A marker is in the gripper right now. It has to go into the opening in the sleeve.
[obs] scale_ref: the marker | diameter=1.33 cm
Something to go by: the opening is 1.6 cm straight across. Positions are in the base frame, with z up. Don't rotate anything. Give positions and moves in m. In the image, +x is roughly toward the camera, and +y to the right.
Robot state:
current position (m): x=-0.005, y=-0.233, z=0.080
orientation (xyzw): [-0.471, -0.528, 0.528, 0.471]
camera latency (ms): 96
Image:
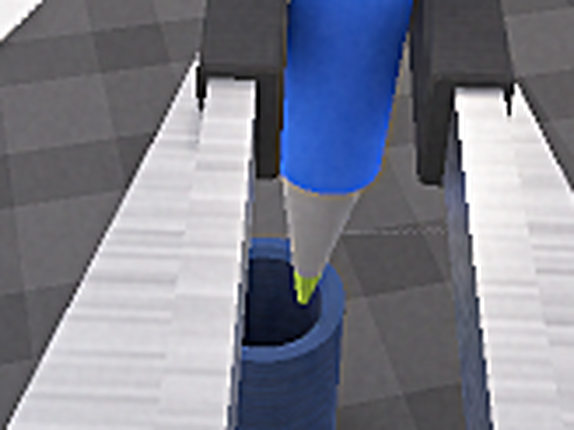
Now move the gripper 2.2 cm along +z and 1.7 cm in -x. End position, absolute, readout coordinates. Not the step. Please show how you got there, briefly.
Now at x=-0.005, y=-0.233, z=0.080
Move by x=-0.017, y=0.000, z=0.022
x: -0.005 - 0.017 = -0.022
y: -0.233 + 0.000 = -0.233
z: 0.080 + 0.022 = 0.102
=> x=-0.022, y=-0.233, z=0.102
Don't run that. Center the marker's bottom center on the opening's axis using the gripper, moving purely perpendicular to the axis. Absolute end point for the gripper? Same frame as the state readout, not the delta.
x=-0.005, y=-0.238, z=0.080
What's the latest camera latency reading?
96 ms
